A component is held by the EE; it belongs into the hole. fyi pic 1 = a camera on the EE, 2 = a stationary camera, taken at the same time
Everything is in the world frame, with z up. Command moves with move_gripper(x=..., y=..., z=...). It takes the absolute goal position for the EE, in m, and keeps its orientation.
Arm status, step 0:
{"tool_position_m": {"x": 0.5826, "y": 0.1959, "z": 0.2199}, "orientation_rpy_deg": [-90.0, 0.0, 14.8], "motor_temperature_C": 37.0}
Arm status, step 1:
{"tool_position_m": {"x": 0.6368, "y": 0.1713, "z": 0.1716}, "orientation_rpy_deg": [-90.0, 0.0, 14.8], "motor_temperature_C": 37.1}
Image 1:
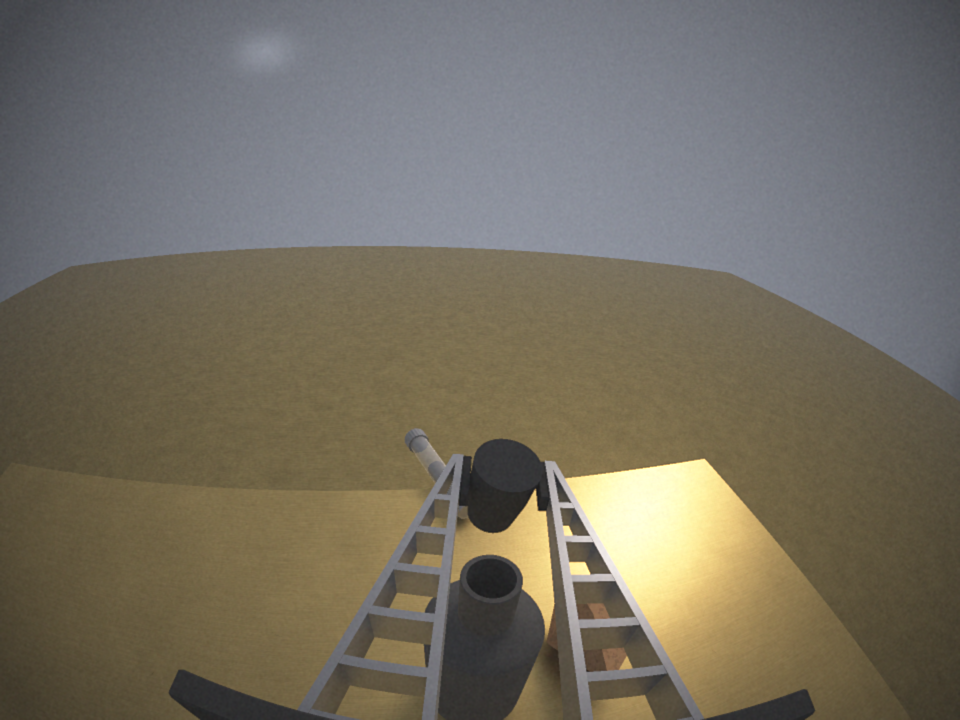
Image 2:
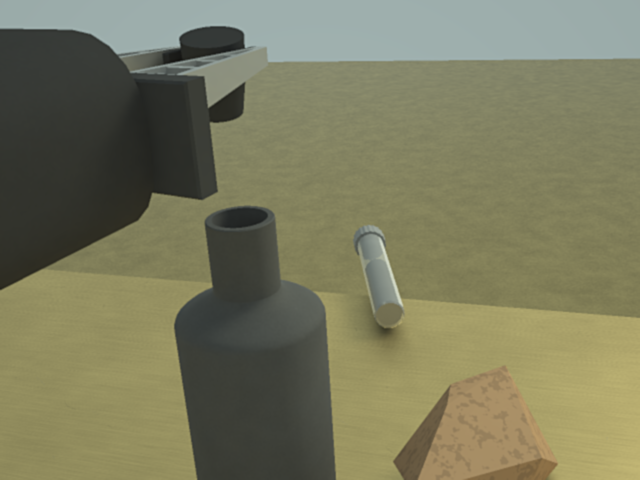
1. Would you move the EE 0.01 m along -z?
move_gripper(x=0.6368, y=0.1713, z=0.1616)
